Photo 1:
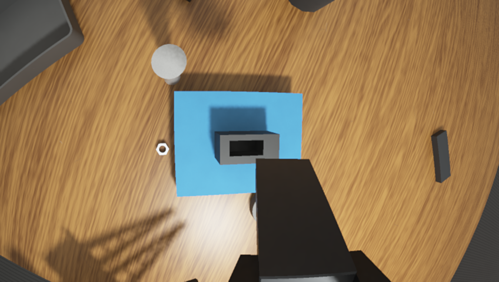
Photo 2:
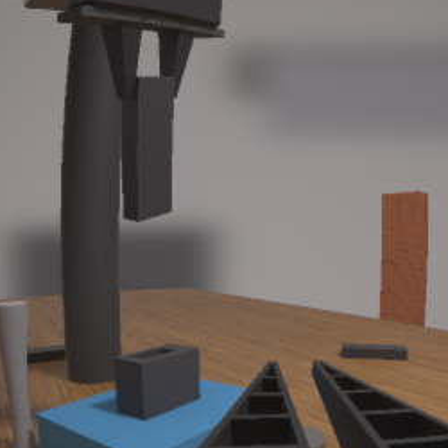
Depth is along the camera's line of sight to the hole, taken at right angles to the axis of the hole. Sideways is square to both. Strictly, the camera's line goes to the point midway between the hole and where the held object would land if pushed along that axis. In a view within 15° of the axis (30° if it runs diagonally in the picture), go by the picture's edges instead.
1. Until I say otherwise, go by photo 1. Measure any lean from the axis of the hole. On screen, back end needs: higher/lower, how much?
Higher, 19.3°
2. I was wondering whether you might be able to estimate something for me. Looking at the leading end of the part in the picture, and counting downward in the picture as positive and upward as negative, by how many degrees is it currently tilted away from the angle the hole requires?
-19.3°
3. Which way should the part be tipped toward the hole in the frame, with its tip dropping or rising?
dropping
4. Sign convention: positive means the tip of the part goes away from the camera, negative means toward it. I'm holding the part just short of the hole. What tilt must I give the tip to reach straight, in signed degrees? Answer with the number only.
-5.5
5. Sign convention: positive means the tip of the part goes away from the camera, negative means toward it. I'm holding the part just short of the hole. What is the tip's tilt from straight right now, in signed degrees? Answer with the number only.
5.5
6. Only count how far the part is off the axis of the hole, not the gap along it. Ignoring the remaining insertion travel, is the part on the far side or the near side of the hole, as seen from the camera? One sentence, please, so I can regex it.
It is on the near side.
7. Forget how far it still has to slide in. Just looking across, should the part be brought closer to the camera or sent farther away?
farther away
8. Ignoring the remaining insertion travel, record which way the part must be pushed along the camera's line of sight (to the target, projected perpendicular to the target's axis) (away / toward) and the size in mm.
Away, 2 mm
